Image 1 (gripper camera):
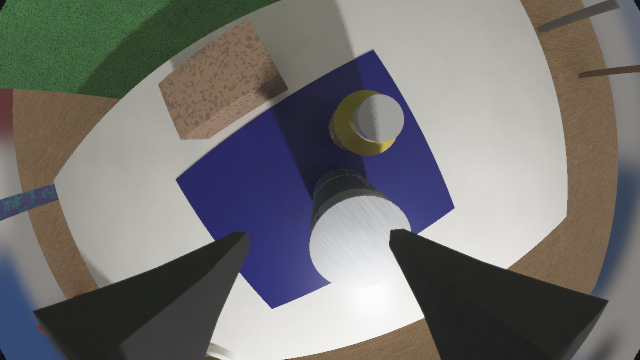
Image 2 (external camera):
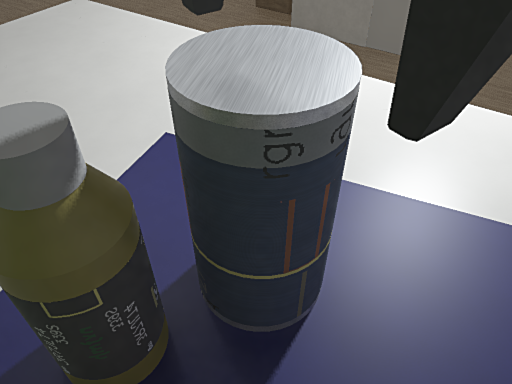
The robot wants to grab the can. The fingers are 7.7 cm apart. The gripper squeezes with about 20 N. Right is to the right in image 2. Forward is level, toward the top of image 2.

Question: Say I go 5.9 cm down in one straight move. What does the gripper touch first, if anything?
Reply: The can
